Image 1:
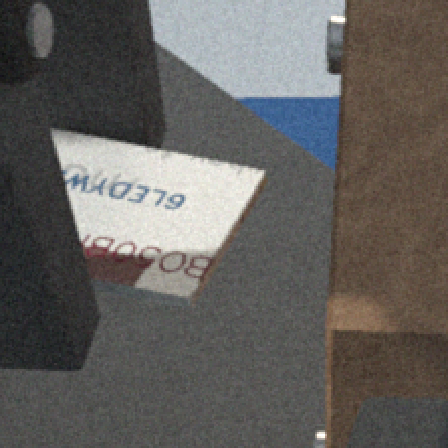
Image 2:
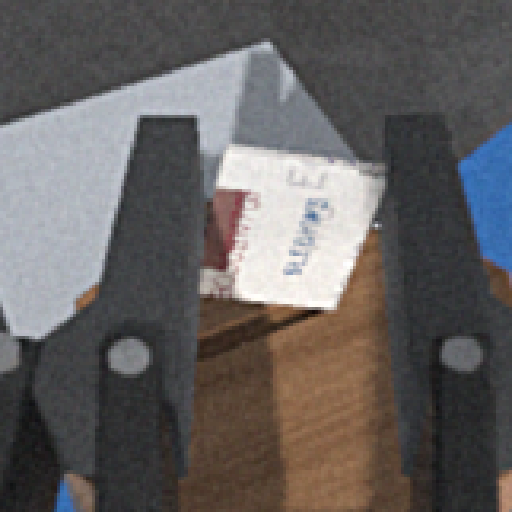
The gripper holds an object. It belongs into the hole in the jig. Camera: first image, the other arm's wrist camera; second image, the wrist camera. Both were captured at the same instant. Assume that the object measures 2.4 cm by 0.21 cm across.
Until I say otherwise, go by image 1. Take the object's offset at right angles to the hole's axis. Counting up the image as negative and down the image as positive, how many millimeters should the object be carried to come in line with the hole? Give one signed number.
+4 mm

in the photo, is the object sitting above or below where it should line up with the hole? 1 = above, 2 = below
1

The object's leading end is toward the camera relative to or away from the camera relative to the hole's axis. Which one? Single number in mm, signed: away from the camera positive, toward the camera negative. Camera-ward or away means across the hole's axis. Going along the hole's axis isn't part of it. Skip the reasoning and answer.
-2

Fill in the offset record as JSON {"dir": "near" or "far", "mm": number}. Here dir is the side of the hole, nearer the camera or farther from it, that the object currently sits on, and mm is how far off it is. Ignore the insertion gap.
{"dir": "near", "mm": 2}

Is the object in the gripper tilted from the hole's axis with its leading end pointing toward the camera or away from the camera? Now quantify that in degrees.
12 degrees toward

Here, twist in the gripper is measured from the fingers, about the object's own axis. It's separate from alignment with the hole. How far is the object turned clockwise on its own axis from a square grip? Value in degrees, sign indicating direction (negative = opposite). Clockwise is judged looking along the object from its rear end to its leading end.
-1

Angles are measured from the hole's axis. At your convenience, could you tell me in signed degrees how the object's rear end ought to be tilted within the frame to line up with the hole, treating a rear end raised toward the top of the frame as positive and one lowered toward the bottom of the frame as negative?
-8°

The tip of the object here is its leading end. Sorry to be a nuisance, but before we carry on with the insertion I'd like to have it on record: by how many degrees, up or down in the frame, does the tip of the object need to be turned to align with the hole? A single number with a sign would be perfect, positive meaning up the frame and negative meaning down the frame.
+8°

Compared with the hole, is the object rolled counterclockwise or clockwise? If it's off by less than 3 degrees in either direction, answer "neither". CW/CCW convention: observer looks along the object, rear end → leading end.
Clockwise
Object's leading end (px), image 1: [231, 236]
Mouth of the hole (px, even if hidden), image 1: [345, 274]
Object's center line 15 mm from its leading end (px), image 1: [116, 213]
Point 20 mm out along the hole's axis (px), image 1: [183, 266]
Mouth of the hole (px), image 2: [256, 325]
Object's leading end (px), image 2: [263, 297]
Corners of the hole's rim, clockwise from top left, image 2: [183, 342], [317, 290], [329, 307], [192, 362]
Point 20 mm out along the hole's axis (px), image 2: [250, 256]
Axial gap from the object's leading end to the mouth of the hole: 14 mm
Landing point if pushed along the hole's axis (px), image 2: [267, 344]
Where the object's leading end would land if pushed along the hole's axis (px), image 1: [346, 242]

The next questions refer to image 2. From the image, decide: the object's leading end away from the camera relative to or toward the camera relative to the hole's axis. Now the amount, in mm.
4 mm toward

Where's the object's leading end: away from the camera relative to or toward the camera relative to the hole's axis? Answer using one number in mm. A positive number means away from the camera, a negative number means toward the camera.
-4

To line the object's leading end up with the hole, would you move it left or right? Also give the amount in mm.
1 mm left
